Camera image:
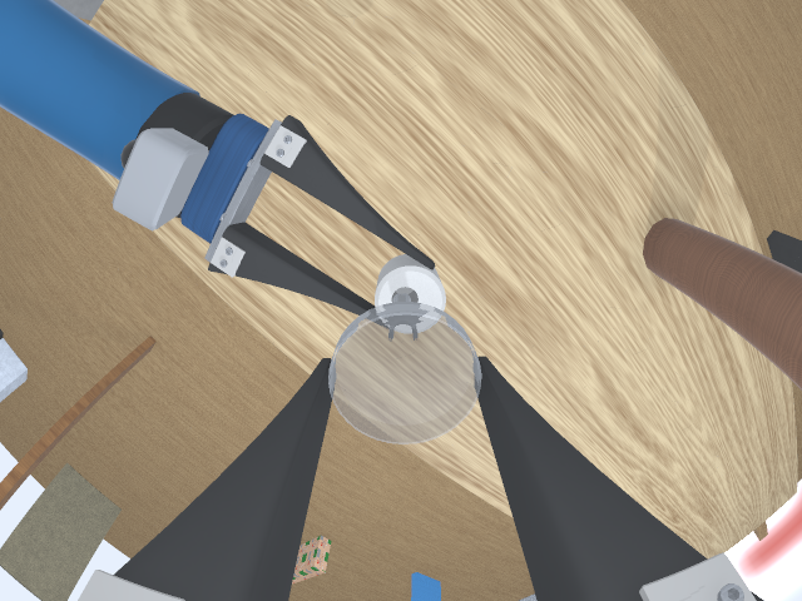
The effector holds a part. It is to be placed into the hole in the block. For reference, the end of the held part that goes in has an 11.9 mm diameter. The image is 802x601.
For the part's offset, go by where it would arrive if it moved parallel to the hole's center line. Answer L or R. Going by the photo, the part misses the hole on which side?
L
